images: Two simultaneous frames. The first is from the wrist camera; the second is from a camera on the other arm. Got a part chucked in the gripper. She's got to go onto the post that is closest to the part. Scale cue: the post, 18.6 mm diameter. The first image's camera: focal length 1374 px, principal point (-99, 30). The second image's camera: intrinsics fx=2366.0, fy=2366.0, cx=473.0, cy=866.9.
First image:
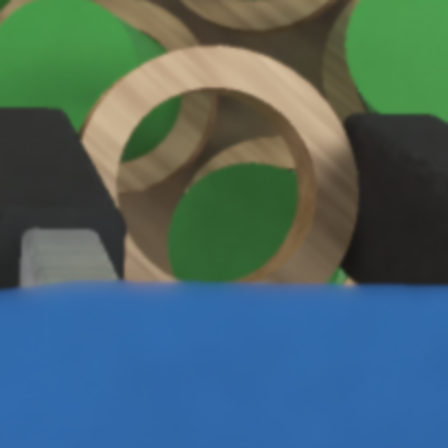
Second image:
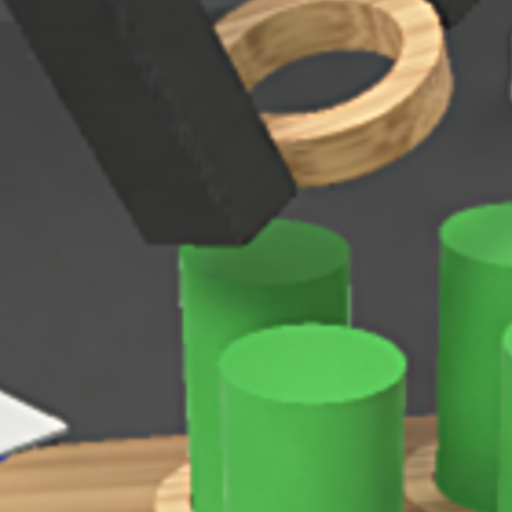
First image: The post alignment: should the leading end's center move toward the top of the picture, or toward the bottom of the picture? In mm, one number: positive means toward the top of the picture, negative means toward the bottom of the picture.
-6.2
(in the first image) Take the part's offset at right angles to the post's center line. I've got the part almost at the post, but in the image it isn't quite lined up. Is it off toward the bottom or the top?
top
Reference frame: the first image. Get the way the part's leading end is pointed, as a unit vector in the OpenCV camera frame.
[-0.01, 0.13, 0.99]
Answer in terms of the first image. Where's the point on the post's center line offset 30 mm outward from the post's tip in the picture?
(216, 256)
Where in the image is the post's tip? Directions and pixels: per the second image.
(264, 250)
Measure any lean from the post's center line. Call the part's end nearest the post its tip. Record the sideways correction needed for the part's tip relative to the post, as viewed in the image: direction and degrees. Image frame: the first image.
Right, 21°
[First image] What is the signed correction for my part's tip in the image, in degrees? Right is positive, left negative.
21°
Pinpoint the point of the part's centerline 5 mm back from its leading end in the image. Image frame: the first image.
(214, 187)
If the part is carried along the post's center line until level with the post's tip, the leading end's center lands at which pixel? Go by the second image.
(326, 256)
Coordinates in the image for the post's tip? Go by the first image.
(252, 247)
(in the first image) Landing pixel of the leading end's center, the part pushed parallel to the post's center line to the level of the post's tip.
(223, 190)
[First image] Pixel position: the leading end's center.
(202, 188)
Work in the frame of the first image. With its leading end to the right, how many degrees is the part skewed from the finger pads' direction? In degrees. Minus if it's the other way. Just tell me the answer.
0
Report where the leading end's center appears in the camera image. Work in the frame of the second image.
(325, 105)
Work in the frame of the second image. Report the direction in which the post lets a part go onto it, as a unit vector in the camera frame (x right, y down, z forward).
[-0.03, 0.80, 0.60]
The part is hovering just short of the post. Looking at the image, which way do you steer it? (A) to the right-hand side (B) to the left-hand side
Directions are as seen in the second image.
B
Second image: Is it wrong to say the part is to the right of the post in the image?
No
